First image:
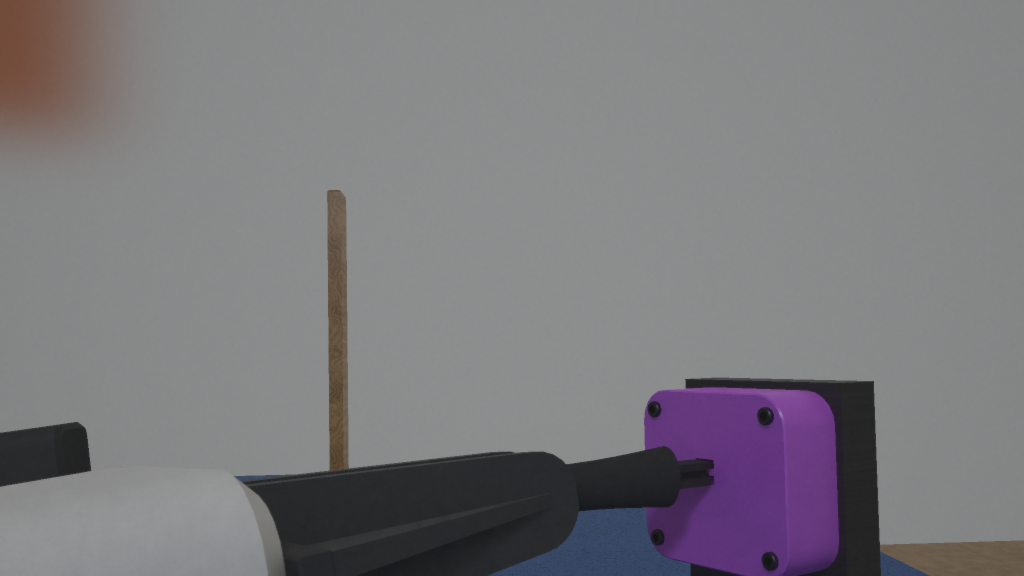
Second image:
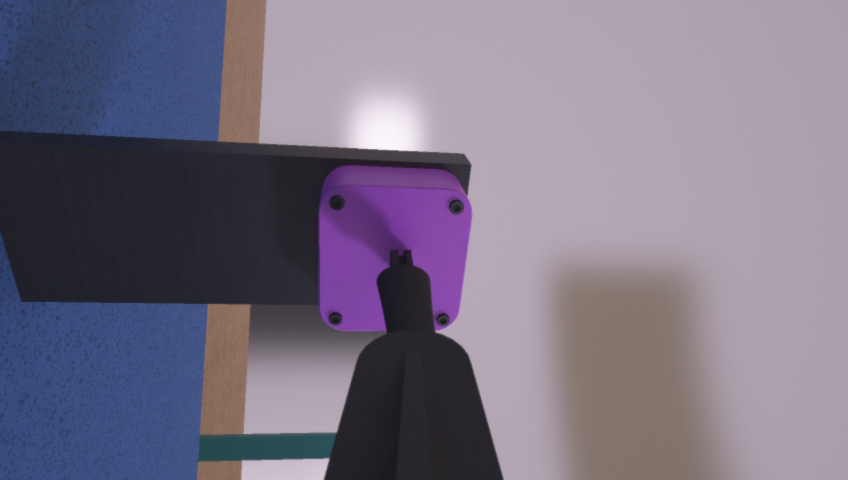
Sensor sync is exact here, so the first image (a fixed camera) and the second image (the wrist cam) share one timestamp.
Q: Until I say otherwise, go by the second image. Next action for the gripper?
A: It's lined up and straight, so push it straight in.
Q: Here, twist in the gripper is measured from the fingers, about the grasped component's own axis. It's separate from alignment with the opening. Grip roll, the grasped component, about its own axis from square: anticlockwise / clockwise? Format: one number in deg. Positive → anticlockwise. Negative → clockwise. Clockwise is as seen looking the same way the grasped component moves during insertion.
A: -6
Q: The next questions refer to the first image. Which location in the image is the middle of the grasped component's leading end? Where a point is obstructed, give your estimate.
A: x=703, y=472
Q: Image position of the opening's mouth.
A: x=704, y=471
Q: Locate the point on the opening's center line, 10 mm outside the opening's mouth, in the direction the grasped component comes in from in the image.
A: x=677, y=474
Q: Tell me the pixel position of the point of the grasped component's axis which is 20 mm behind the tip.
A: x=646, y=478
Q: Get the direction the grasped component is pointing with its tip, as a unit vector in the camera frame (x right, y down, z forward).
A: [0.83, 0.02, 0.56]
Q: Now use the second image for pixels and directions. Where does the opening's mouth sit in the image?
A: x=400, y=259
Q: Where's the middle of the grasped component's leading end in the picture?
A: x=400, y=259
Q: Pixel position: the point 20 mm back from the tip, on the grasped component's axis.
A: x=405, y=293
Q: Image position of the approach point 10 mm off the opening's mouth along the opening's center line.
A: x=402, y=275
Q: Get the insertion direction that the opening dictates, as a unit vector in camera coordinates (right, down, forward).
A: [-0.09, -0.42, 0.90]
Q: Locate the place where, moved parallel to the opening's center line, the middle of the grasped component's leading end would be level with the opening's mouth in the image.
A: x=400, y=259
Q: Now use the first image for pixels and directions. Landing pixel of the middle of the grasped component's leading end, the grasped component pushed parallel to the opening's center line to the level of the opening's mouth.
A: x=704, y=471
